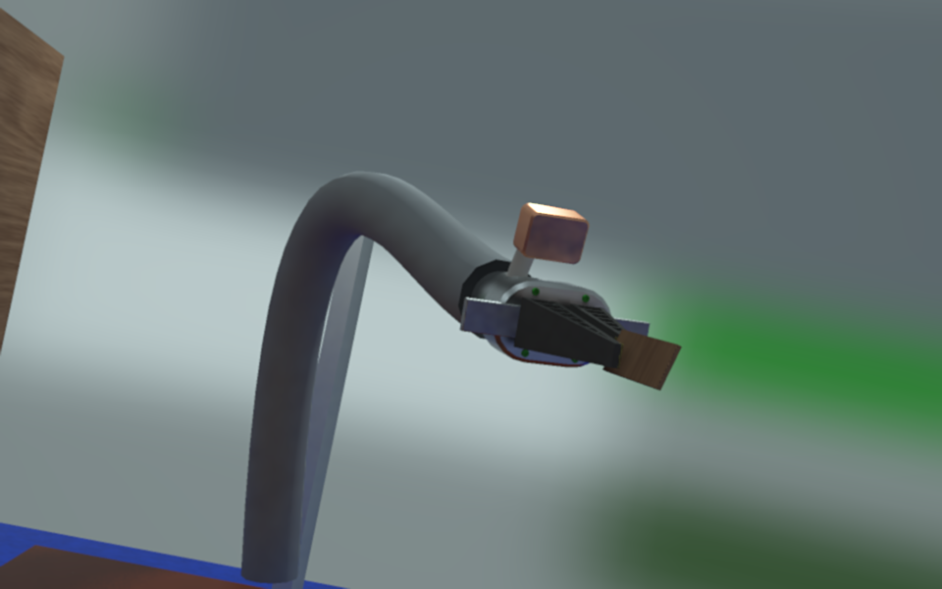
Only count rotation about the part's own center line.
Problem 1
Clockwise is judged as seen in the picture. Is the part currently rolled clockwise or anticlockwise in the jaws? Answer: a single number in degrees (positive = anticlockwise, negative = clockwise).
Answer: -20
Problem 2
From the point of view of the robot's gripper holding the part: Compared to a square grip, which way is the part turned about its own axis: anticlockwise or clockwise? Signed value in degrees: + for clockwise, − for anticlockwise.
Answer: -20
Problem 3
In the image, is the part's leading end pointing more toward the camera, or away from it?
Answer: Toward
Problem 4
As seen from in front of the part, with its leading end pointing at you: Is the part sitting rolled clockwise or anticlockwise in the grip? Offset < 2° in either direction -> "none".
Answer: Clockwise
